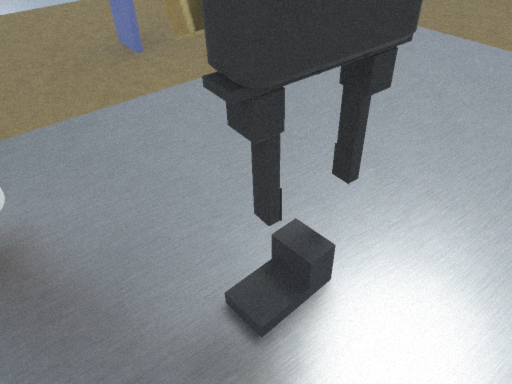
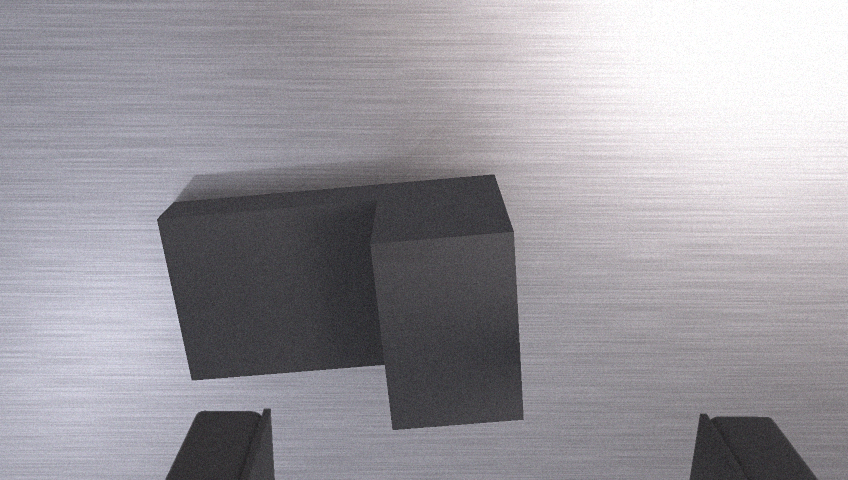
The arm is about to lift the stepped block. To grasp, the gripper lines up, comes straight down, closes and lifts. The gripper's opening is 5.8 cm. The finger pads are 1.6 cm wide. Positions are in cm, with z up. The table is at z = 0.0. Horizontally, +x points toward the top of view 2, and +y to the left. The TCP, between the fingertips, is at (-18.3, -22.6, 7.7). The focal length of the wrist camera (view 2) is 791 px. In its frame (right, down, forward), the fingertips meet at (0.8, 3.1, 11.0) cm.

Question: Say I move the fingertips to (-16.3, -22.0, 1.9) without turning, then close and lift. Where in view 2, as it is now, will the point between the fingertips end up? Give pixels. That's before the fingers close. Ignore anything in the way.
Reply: (433, 199)

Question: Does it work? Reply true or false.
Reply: true

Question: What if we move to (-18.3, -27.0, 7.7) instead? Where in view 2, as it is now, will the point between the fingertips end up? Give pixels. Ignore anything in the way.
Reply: (794, 459)

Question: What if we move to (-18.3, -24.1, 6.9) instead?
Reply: (577, 426)

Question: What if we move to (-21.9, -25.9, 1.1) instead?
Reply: (597, 418)

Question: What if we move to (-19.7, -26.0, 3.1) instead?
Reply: (631, 379)
